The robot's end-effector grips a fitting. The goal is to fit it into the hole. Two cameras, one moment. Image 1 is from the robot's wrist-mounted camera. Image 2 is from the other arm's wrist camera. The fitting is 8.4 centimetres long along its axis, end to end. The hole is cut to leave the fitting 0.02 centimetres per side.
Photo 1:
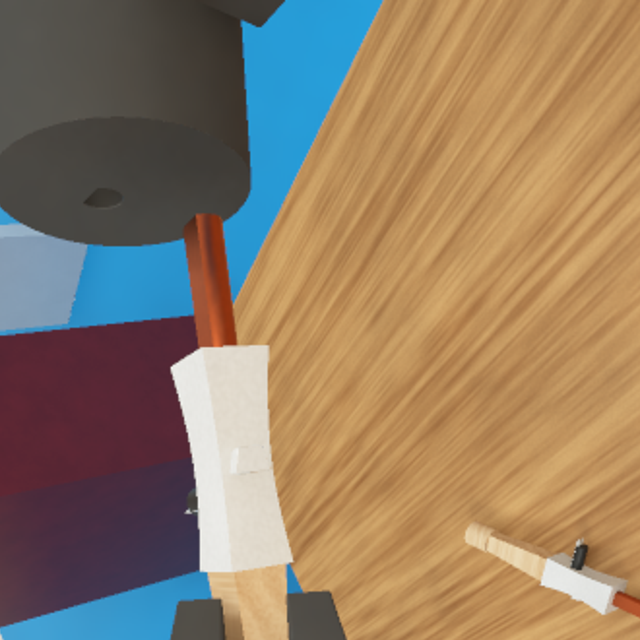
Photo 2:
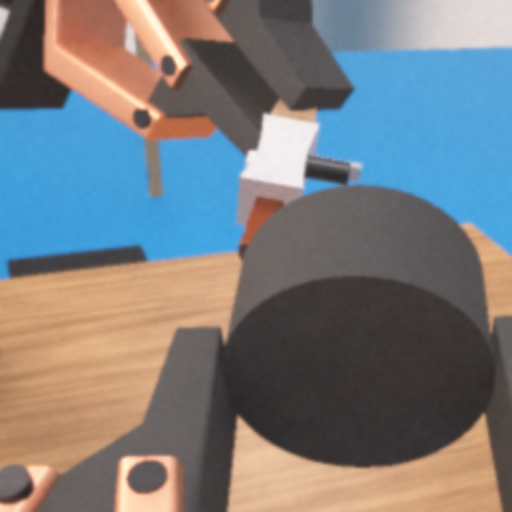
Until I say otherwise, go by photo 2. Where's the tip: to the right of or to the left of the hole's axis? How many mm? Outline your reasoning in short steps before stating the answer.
Tip at (254, 253), hole at (383, 281)
Gap along the axis ≈ 10.6 mm
Pushed straight in, it lands at (246, 295)
Its miss has a component of 134.8 px to the left
Scale that way ≈ 6.56 px/mm
Offset = 134.8 / 6.56 = 20.5 mm
Answer: 20.5 mm left

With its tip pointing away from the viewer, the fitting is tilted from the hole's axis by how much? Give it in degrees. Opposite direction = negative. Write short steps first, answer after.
Tip at (254, 253)
50 mm back along its center line: (292, 130)
If it were straight, that would be at (282, 106)
The difference has a component of 21.2 px away from the viewer
At about 4.47 px/mm, that's 21.2 / 4.47 = 4.7 mm
Its rear end leans asin(4.7 / 50) = 5° that way, so its tip points toward the viewer
Answer: -5

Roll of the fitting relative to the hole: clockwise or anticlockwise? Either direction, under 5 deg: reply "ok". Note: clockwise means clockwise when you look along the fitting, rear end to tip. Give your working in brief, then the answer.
Across its tip, its midline runs from (237, 250) to (271, 256)
Matched to the hole, that would run from (237, 253) to (271, 254)
So it's rolled about 10° anticlockwise
Answer: Anticlockwise

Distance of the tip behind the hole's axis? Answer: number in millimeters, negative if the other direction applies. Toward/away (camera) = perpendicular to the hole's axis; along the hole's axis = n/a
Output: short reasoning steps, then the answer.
Photo 2: tip at (254, 253), hole at (383, 281)
Photo 1: tip at (200, 221), hole at (102, 198)
Let g be the gap along the axis, d the offset away from photo 2's camera, and s the offset to the right in photo 2
s ≈ -20.5 mm
In photo 2 it looks 4.3 mm out along the axis: 0.62 g - 0.78 d - 0.1 s = 4.3
In photo 1 it looks 2.5 mm out along the axis: 0.91 g + 0.14 d + 0.39 s = 2.5
Solving: g = 10.7 mm, d = 5.6 mm
Answer: 5.6

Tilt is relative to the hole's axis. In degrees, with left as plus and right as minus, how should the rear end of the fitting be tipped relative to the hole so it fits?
+3°

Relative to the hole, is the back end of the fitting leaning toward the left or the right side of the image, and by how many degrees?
Toward the right side, 3 degrees
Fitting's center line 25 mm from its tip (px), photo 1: (226, 424)
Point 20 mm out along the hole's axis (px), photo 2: (384, 206)
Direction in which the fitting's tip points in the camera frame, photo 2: [-0.06, 0.66, -0.75]
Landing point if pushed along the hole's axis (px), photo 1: (194, 132)
